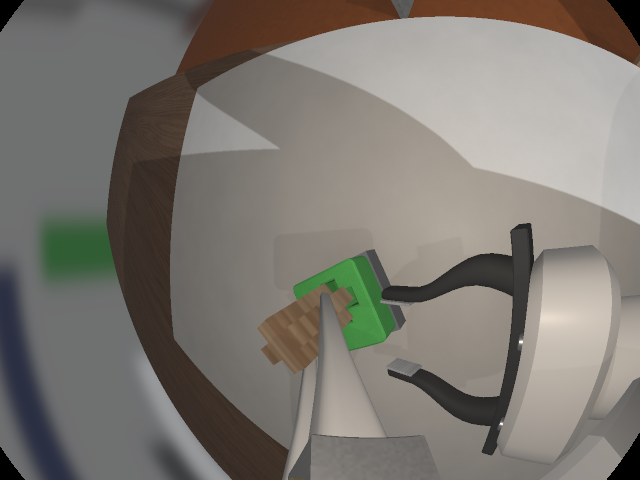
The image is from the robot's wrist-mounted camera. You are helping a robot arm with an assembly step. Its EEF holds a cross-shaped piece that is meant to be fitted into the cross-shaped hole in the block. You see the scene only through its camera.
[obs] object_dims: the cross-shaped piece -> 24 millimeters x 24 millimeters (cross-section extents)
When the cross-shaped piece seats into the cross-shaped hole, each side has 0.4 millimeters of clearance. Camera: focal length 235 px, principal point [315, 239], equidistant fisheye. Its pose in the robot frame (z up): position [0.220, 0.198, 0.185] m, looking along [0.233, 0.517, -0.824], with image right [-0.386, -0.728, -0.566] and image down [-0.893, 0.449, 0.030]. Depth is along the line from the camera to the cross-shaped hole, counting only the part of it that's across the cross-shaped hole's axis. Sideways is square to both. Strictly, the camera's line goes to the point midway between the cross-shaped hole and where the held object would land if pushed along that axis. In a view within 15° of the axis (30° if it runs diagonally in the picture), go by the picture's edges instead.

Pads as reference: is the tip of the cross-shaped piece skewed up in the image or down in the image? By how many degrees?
up, 6°
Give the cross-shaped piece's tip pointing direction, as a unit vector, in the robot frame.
[0.14, 0.00, -0.99]
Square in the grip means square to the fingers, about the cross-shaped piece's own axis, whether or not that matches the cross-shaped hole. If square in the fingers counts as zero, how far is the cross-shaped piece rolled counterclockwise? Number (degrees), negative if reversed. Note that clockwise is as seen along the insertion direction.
-29
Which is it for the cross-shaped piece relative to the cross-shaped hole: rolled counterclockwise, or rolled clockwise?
counterclockwise
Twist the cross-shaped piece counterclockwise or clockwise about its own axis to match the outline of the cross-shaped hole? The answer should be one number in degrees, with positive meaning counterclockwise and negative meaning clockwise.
-16
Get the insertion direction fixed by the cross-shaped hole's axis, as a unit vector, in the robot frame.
[0.00, 0.00, -1.00]
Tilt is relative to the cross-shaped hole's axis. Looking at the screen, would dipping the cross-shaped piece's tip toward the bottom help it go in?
Yes
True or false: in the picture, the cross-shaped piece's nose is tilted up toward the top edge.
True
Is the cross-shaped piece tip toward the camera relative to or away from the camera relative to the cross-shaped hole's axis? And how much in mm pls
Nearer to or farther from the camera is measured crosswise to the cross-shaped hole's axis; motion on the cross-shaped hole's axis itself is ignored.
0.0 mm
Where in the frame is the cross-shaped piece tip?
[333, 304]
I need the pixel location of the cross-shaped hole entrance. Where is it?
[335, 303]
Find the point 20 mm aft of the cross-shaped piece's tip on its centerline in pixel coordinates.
[314, 320]
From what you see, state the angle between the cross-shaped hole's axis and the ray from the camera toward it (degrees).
34°
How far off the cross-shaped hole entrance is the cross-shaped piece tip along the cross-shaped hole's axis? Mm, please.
1.9 mm
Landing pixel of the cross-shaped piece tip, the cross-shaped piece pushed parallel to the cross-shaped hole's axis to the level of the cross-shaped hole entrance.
[335, 303]
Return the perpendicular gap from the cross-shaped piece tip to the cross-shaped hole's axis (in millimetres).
0.0 mm
